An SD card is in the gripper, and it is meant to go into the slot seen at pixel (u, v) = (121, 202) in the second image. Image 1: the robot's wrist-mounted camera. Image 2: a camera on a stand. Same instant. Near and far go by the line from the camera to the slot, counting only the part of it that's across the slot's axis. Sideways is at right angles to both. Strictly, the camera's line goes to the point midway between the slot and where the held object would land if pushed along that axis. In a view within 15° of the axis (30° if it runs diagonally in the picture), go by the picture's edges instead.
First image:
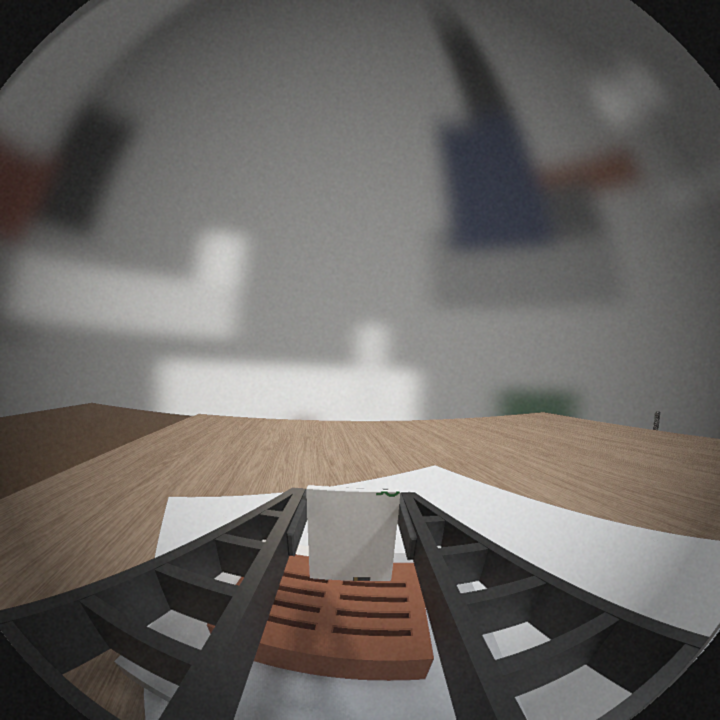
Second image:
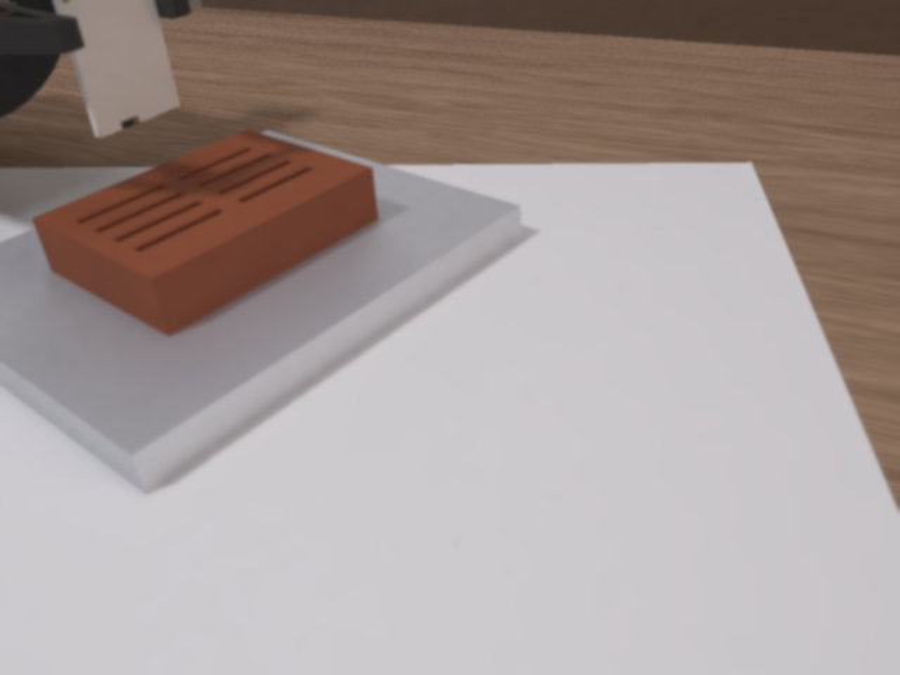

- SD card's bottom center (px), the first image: (350, 578)
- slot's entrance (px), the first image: (372, 632)
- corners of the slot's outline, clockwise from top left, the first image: (333, 626), (410, 629), (411, 635), (332, 631)
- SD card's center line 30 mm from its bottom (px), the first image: (353, 495)
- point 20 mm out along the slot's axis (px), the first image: (376, 594)
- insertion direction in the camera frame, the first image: [-0.04, 1.00, -0.04]
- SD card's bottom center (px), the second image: (139, 121)
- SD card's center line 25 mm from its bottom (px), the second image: (110, 16)
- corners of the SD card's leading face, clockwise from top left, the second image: (95, 137), (175, 105), (180, 106), (100, 138)
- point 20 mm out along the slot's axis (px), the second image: (98, 128)
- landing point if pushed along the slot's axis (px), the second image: (160, 196)
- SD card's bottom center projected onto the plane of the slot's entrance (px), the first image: (349, 618)

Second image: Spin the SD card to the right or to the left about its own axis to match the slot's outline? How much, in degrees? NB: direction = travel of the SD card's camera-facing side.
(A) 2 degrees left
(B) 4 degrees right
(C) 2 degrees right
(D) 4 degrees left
D

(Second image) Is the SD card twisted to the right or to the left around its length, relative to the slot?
right

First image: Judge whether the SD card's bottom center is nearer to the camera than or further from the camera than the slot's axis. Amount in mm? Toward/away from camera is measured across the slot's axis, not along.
further, 6 mm

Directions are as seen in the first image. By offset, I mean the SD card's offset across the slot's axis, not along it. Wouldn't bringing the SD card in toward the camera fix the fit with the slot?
Yes
